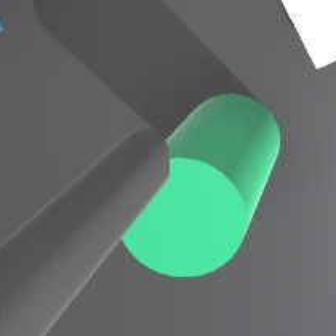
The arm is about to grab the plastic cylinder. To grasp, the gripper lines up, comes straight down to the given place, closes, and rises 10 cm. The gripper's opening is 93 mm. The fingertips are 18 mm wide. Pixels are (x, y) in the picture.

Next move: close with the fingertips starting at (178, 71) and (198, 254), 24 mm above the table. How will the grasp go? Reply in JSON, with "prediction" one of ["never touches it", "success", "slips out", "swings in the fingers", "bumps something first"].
{"prediction": "success"}
